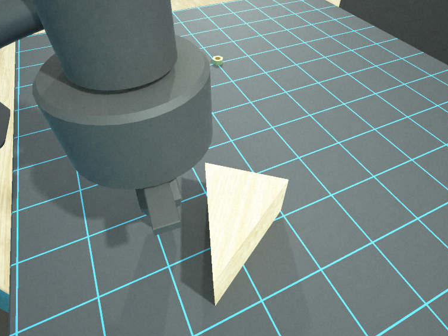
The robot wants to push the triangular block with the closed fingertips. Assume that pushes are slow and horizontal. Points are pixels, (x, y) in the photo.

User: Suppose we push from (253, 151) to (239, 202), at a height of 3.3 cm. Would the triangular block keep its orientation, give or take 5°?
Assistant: Yes.
